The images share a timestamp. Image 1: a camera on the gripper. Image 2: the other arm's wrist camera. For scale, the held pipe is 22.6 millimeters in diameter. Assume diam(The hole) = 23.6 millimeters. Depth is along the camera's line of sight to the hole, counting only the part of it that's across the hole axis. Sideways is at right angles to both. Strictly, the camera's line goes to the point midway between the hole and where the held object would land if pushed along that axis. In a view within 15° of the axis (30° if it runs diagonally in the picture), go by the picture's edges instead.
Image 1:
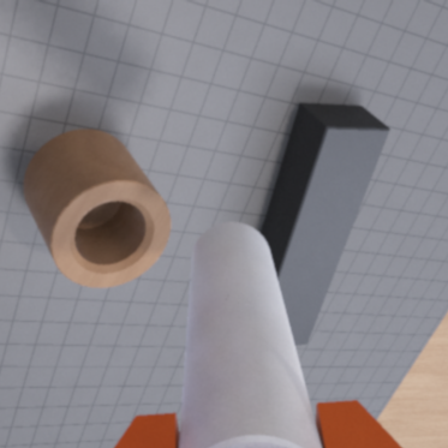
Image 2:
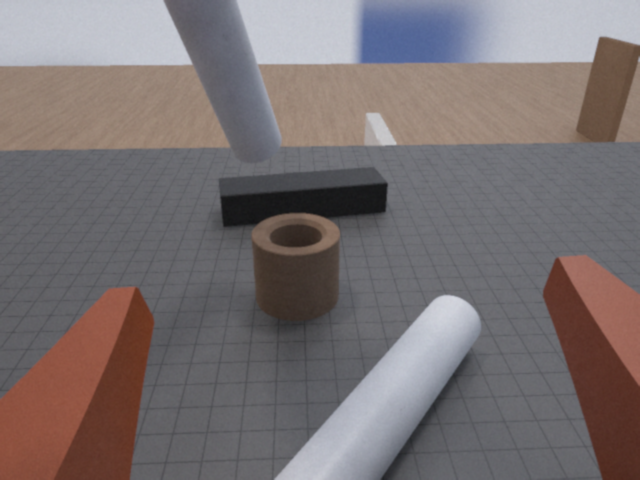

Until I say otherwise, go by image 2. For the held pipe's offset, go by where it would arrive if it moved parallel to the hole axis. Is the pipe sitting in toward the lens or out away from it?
out

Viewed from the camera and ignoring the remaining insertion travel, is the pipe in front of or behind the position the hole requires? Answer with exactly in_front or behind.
behind

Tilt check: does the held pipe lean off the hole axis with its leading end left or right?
right
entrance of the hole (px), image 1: [113, 237]
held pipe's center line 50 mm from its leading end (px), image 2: [220, 50]
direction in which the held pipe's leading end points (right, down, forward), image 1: [0.00, -0.41, 0.91]

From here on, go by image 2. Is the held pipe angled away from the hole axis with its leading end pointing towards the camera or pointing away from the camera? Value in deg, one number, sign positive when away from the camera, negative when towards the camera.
+29.1

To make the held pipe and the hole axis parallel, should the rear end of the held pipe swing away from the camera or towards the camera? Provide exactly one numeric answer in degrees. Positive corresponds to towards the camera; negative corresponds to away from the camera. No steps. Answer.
-29.1
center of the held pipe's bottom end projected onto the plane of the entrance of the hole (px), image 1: [184, 198]
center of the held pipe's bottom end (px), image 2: [256, 143]

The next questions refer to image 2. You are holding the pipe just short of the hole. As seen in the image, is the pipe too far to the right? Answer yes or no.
No
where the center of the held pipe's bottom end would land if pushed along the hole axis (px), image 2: [261, 213]
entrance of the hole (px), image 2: [295, 232]
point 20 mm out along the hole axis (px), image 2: [294, 190]
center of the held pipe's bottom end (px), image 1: [231, 260]
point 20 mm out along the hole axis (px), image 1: [134, 274]
